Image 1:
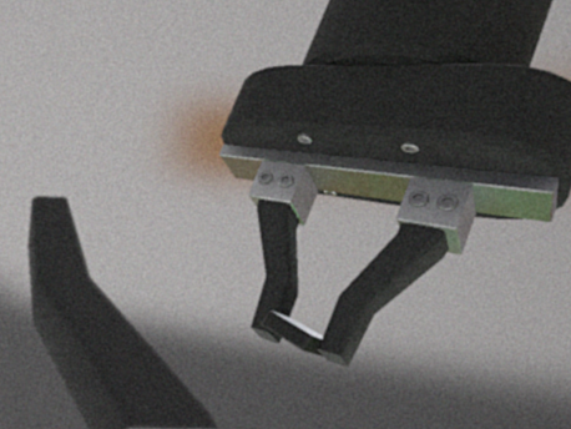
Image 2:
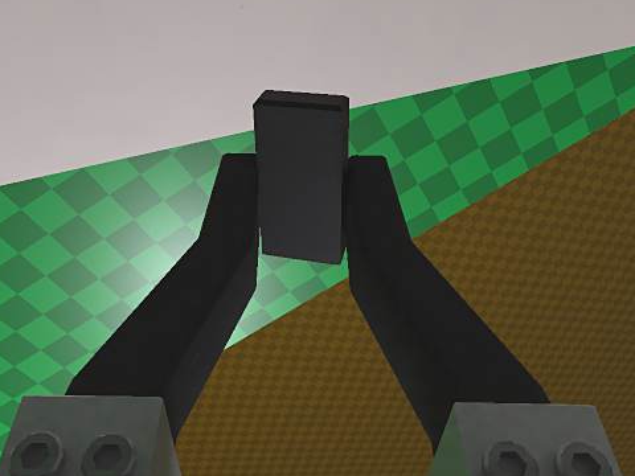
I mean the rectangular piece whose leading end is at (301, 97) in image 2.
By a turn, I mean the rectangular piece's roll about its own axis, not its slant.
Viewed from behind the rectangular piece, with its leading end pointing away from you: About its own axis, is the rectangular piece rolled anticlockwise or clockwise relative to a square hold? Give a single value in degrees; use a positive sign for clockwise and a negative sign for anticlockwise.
-15
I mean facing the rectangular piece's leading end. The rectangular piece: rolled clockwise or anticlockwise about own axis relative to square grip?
Clockwise
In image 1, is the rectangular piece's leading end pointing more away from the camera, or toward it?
Toward
